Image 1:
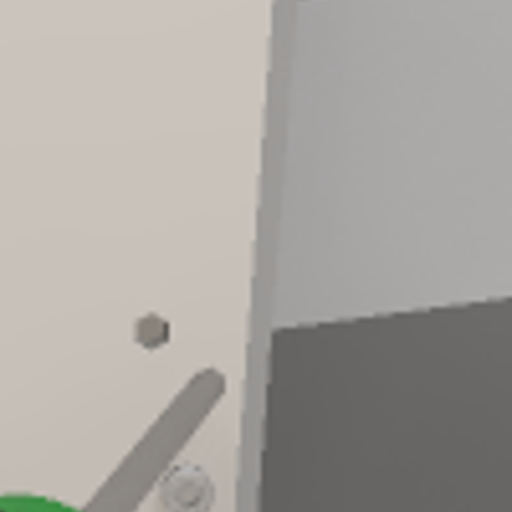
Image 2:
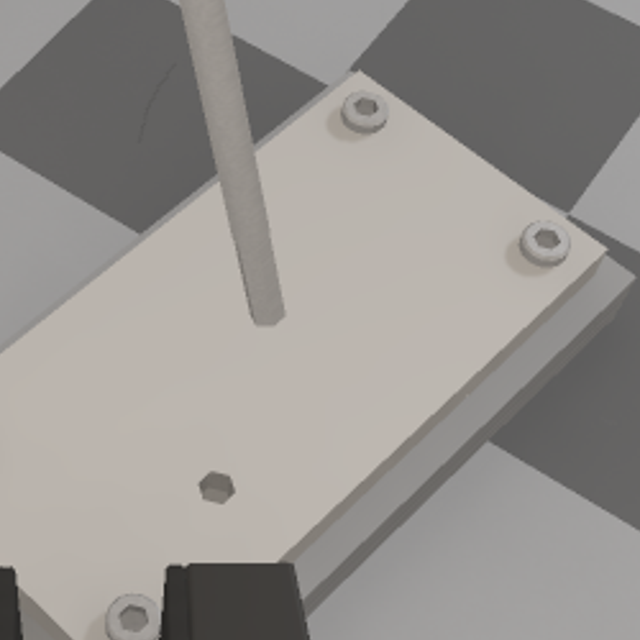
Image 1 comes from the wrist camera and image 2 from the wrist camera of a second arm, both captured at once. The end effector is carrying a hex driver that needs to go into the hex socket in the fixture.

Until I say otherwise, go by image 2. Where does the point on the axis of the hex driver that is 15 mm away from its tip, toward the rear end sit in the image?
(241, 187)
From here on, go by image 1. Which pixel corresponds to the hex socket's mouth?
(151, 331)
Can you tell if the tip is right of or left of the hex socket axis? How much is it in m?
0.0010 m right
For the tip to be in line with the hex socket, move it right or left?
Left
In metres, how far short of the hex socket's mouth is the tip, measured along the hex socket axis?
0.0321 m
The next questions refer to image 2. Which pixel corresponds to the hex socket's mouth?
(216, 487)
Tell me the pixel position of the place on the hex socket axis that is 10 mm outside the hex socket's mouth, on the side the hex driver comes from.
(224, 443)
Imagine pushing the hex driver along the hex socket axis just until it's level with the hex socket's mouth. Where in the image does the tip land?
(236, 481)
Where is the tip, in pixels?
(268, 317)
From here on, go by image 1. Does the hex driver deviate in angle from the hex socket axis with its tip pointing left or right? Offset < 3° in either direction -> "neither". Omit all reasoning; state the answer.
Right
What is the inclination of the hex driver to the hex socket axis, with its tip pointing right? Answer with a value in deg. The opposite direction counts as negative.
19
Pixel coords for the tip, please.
(210, 382)
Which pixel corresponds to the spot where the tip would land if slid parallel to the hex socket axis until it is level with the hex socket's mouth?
(161, 313)
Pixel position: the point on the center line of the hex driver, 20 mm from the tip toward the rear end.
(169, 434)
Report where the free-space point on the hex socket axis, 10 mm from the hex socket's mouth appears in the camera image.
(165, 352)
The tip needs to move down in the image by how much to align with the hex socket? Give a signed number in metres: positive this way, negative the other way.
0.0020
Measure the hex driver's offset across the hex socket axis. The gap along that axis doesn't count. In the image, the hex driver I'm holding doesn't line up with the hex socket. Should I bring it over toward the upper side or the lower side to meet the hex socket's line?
lower
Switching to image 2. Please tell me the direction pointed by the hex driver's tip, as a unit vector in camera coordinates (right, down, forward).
[0.22, 0.67, 0.70]
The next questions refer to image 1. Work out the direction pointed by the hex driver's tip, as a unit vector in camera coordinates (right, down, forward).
[0.32, -0.24, 0.92]
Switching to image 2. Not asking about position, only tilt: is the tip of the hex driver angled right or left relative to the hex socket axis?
Right
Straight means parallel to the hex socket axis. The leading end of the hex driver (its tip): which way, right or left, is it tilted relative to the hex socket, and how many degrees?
Right, 16°
